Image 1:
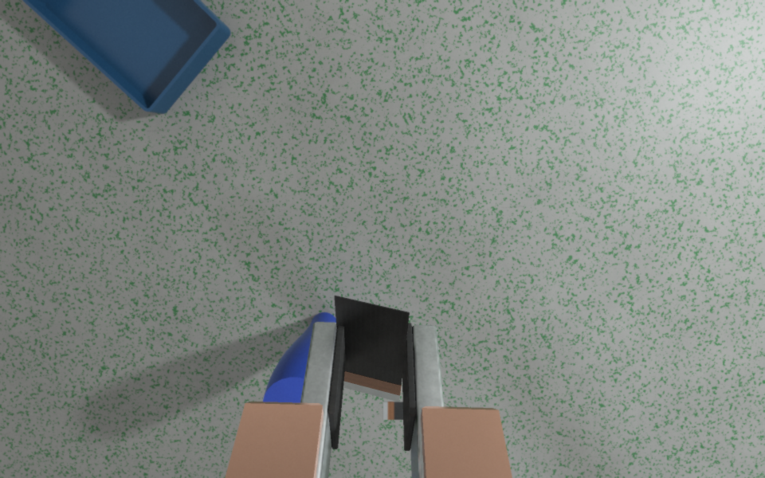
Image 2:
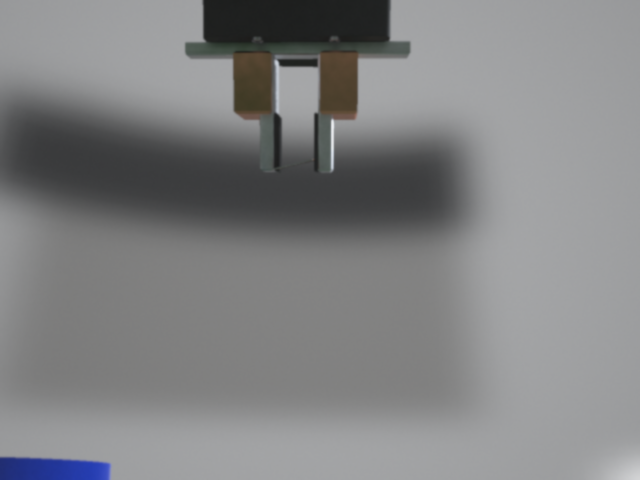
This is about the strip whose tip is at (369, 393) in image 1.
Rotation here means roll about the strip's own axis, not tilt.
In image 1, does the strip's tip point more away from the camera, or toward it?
away
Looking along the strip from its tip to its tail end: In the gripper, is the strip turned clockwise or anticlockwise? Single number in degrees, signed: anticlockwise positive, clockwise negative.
14
